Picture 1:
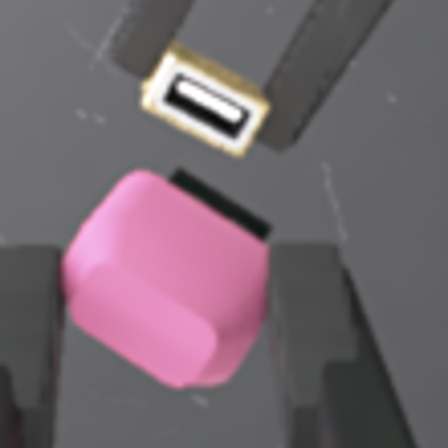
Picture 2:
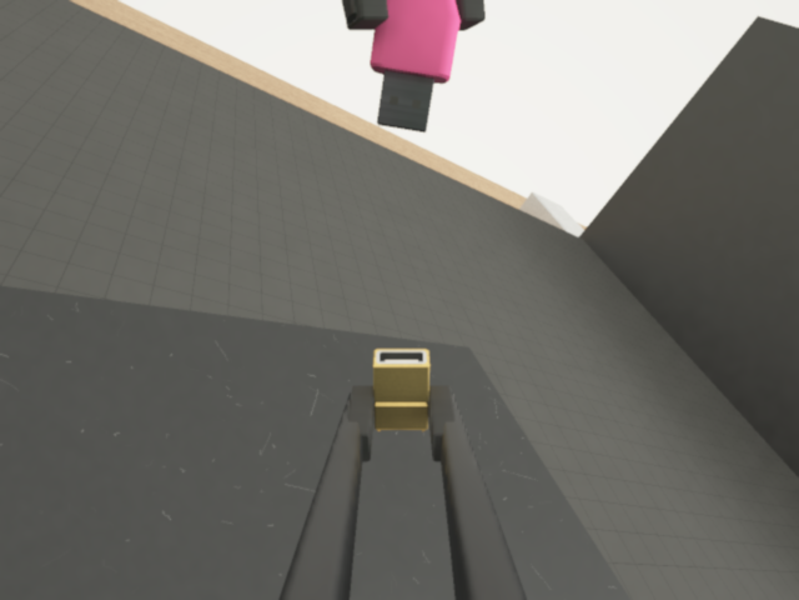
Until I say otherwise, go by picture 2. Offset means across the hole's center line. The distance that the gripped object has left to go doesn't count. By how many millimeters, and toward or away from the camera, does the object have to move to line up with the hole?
3.2 mm toward the camera.

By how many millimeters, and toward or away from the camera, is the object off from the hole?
3.2 mm away from the camera.

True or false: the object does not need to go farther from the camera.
True

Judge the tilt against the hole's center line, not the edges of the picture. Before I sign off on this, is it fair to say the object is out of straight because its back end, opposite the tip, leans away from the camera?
Yes

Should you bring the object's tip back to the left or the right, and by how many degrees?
The right, 9°

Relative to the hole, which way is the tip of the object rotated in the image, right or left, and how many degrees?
Left, 9 degrees
